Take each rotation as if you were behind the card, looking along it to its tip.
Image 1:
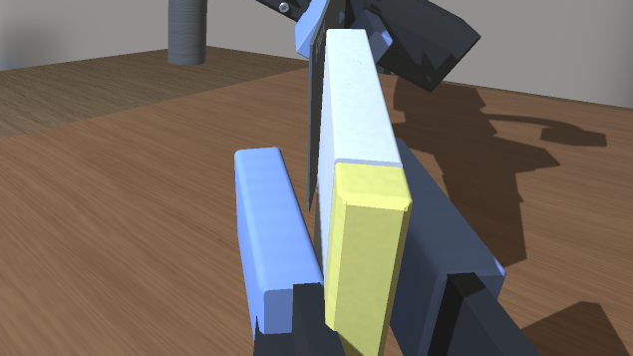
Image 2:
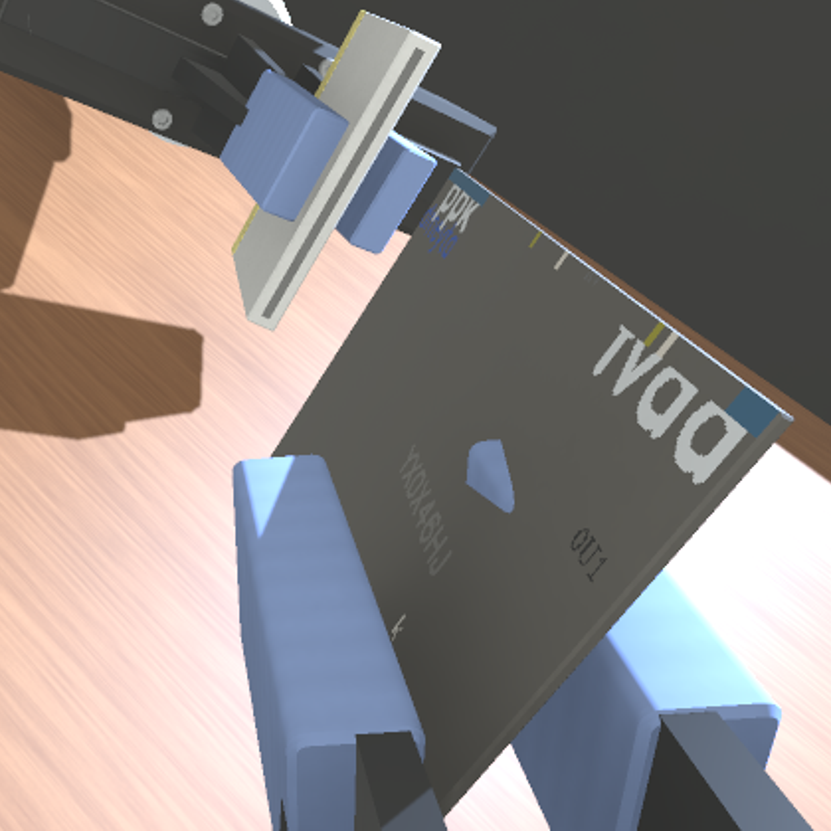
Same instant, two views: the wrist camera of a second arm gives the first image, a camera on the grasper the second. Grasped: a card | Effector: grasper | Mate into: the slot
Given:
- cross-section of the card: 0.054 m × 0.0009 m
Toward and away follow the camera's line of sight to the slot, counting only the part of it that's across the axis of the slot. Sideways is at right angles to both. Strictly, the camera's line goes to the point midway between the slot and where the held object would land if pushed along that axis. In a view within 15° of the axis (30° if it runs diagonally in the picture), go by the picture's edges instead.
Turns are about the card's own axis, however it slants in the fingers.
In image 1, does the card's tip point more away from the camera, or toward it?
Toward
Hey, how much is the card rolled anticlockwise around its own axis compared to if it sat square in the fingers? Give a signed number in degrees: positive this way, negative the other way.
-32
